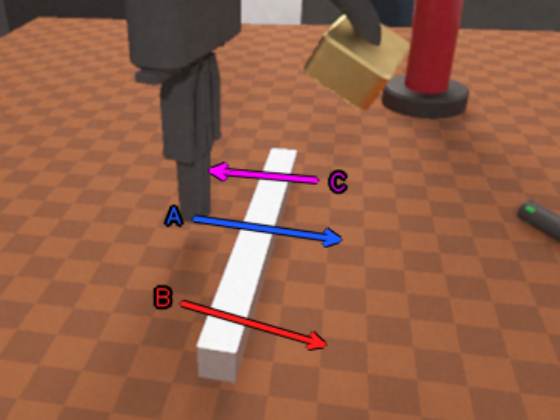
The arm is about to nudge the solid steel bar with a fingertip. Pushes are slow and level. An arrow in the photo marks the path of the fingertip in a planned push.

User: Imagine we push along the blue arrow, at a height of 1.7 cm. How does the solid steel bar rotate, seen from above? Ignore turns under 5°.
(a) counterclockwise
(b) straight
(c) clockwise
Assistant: c
